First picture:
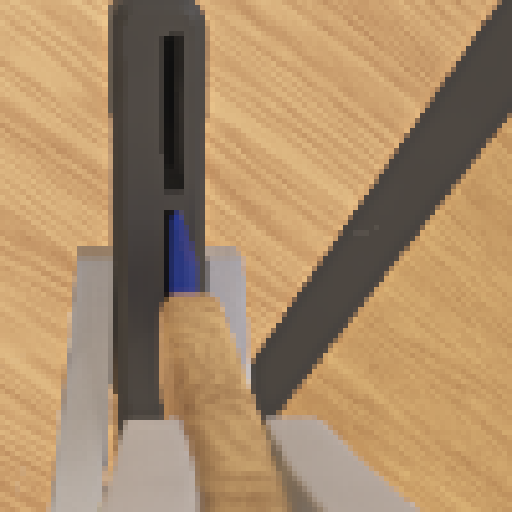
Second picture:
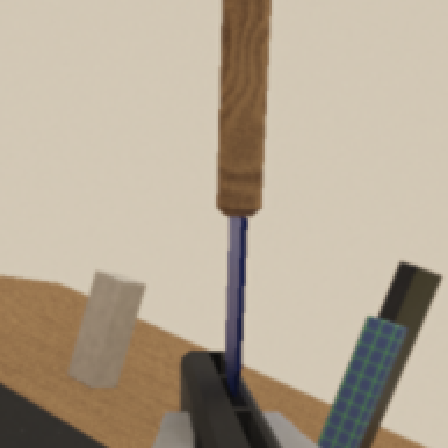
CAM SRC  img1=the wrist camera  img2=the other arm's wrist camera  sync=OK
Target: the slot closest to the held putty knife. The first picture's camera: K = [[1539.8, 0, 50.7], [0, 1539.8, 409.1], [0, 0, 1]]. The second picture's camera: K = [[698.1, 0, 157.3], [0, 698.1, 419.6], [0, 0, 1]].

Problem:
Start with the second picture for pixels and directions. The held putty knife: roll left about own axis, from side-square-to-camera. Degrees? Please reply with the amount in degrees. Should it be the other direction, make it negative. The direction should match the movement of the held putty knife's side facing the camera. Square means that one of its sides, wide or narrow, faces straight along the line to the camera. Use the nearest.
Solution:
-7

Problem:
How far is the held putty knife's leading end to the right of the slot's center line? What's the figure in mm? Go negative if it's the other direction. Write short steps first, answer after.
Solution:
Tip at (231, 388), slot at (233, 391)
Gap along the axis ≈ 0.2 mm
Pushed straight in, it lands at (231, 389)
Its miss has a component of 1.5 px left
Scale that way ≈ 3.85 px/mm
Offset = 1.5 / 3.85 = 0.4 mm
So: -0.4
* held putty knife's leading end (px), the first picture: (173, 272)
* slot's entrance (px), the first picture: (174, 284)
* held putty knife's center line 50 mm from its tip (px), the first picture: (193, 354)
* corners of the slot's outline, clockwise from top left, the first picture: (162, 209), (184, 209), (184, 356), (163, 356)
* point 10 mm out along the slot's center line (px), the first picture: (177, 298)
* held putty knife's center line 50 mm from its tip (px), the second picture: (239, 187)
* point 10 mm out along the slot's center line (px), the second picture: (234, 353)
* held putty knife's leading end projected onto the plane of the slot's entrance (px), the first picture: (173, 272)
